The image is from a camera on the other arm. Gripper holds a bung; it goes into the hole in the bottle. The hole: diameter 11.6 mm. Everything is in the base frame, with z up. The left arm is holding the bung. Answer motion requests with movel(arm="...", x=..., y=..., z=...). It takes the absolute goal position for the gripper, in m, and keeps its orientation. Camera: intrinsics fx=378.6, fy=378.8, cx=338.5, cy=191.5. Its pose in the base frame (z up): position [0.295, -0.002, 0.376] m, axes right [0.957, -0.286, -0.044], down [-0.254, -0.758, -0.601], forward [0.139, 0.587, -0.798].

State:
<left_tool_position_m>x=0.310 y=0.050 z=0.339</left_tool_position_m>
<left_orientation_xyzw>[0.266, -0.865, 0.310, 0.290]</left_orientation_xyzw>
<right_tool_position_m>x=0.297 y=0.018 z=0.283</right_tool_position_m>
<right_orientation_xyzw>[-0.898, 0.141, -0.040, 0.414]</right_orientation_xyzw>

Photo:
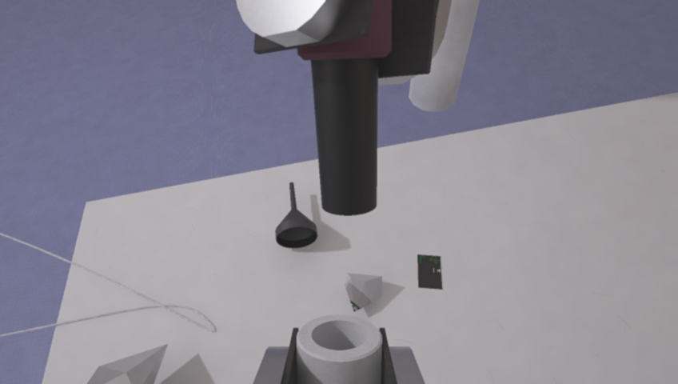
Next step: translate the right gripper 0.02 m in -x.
movel(arm="right", x=0.277, y=0.018, z=0.283)
